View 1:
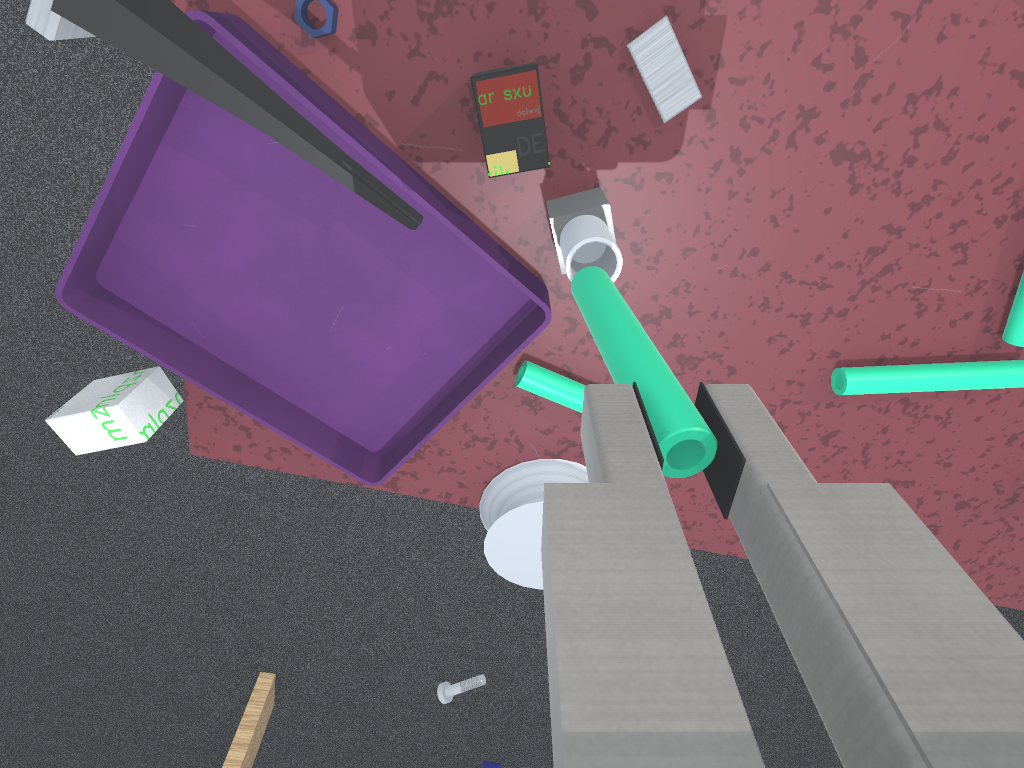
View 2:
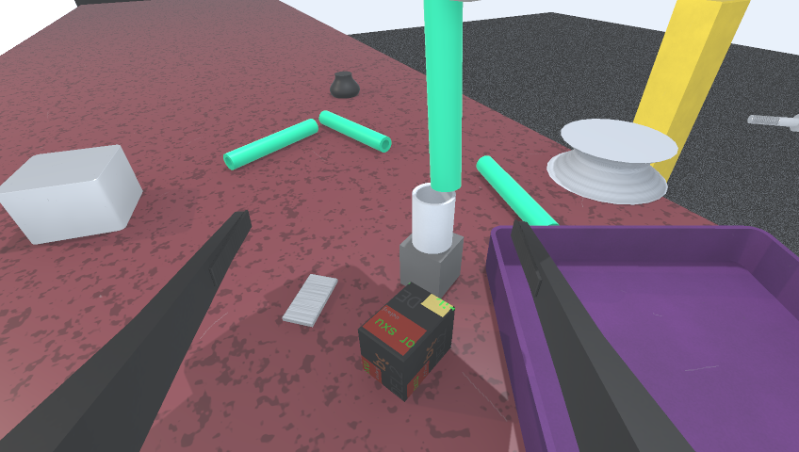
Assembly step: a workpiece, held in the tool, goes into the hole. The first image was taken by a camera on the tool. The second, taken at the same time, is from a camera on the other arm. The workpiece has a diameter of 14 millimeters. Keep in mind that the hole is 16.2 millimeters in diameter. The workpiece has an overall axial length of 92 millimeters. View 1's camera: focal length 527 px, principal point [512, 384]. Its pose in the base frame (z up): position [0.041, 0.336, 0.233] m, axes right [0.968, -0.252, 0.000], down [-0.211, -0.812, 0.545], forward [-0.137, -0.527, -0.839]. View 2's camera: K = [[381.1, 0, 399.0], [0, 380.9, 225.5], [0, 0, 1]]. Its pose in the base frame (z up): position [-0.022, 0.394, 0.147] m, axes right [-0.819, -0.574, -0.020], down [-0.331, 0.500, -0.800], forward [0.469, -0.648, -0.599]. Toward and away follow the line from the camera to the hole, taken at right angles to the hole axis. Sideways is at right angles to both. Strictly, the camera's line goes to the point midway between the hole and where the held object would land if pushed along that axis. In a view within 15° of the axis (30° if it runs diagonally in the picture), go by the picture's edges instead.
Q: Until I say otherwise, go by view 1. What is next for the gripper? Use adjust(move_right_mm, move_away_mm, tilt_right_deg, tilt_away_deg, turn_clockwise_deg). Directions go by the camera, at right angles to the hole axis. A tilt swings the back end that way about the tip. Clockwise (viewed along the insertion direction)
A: adjust(3.5, -5.6, -5, -2, 0)
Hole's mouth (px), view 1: [594, 265]
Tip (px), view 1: [590, 285]
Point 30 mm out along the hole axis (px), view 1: [606, 300]
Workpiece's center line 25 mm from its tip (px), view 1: [607, 316]
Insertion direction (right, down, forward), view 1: [0.00, -0.54, 0.84]
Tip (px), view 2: [445, 185]
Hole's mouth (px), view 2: [433, 193]
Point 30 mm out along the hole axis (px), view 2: [436, 131]
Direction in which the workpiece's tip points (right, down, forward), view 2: [0.08, 0.84, 0.53]
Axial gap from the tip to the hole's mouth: 2.3 mm
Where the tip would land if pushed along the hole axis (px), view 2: [445, 189]
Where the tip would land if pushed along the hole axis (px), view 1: [589, 282]
